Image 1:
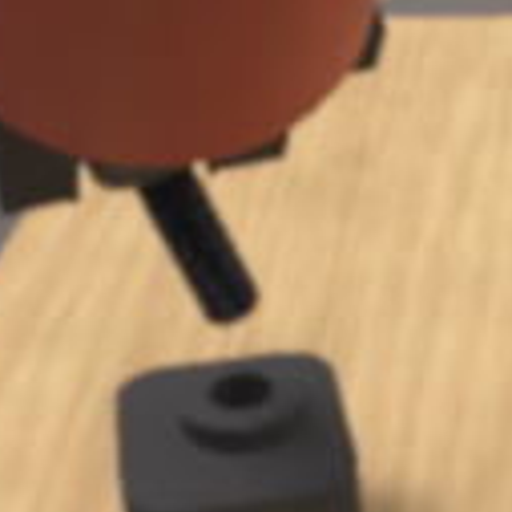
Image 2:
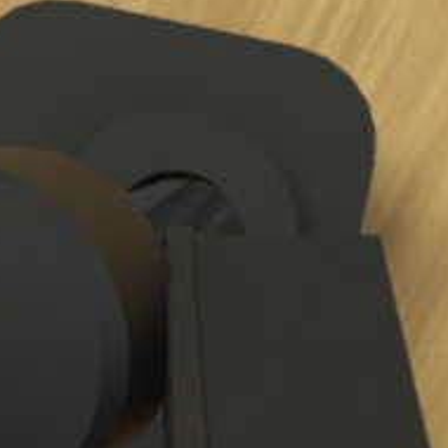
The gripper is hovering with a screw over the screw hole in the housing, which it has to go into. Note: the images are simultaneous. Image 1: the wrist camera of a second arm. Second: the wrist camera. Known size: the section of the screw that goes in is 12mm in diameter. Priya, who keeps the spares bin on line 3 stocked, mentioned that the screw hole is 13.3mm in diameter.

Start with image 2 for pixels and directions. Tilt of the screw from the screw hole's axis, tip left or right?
right
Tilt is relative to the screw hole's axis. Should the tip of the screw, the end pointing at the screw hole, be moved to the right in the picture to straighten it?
No
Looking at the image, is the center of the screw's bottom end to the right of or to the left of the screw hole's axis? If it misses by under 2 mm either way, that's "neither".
neither
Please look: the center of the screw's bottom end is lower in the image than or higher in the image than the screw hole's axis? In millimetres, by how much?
higher, 0.2 mm
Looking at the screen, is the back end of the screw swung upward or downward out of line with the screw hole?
downward
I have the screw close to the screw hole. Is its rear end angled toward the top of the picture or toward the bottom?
Bottom
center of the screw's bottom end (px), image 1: [233, 306]
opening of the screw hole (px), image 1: [240, 390]
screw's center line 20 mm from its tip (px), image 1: [190, 228]
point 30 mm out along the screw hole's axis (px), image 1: [224, 254]
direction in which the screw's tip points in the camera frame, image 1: [0.30, 0.75, 0.59]
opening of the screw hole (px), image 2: [174, 234]
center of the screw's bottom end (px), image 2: [188, 242]
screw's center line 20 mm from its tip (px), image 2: [115, 274]
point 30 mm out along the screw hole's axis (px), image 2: [188, 251]
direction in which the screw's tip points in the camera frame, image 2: [0.30, -0.11, 0.95]
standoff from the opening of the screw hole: 18.8 mm
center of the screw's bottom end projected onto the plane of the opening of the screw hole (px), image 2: [179, 232]
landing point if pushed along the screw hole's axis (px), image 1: [243, 389]
